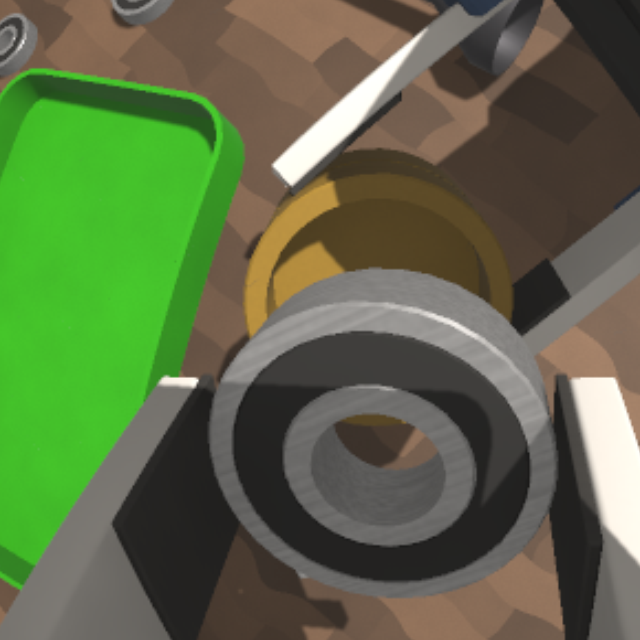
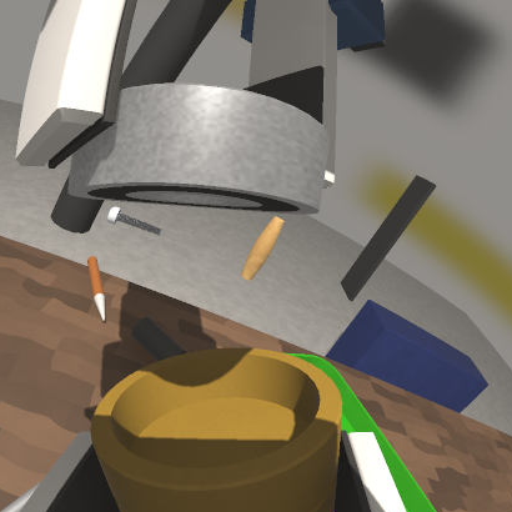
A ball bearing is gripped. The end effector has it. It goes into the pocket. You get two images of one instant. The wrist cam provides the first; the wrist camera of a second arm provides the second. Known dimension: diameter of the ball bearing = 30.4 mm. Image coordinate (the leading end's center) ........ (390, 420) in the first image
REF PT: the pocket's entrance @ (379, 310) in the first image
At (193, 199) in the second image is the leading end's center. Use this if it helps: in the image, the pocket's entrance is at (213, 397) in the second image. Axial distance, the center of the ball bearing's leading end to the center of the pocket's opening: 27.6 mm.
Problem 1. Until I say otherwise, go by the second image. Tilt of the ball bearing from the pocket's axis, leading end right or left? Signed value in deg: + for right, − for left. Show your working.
Leading end at (193, 199)
10 mm back along its center line: (204, 122)
If it were straight, that would be at (190, 121)
The difference has a component of 14.5 px right
At about 8.29 px/mm, that's 14.5 / 8.29 = 1.7 mm
Its back end leans asin(1.7 / 10) = 10° that way, so its leading end points left
Answer: -10
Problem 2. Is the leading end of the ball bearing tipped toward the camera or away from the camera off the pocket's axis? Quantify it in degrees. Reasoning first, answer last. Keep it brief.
Leading end at (193, 199)
10 mm back along its center line: (204, 122)
If it were straight, that would be at (190, 121)
The difference has a component of 1.2 px away from the camera
At about 1.68 px/mm, that's 1.2 / 1.68 = 0.7 mm
Its back end leans asin(0.7 / 10) = 4° that way, so its leading end points toward the camera
Answer: toward, 4°
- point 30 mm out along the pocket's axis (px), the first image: (392, 433)
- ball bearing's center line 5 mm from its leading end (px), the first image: (383, 447)
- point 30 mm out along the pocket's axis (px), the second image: (192, 180)
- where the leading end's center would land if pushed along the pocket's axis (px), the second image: (213, 397)
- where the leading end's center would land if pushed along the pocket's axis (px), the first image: (379, 311)
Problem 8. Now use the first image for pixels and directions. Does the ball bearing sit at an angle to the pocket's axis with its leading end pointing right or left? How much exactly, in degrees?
right, 10°
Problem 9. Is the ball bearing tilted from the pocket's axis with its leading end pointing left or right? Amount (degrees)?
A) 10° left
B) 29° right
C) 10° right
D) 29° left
C
